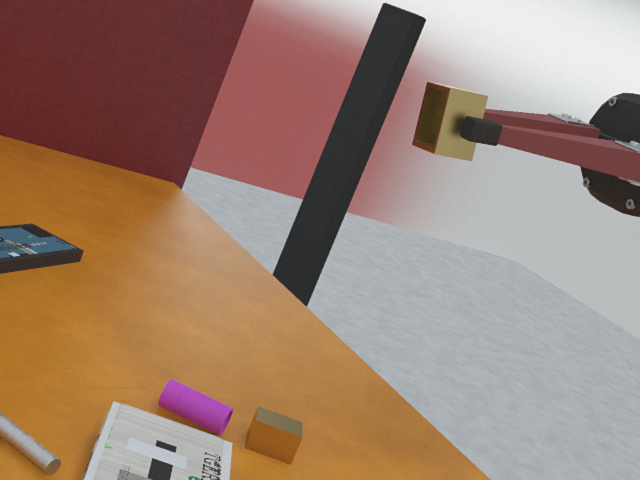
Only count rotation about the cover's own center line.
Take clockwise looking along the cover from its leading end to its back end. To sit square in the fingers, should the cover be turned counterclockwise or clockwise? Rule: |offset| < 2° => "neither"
Clockwise
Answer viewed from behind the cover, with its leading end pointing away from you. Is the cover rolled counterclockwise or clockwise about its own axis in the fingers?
Clockwise
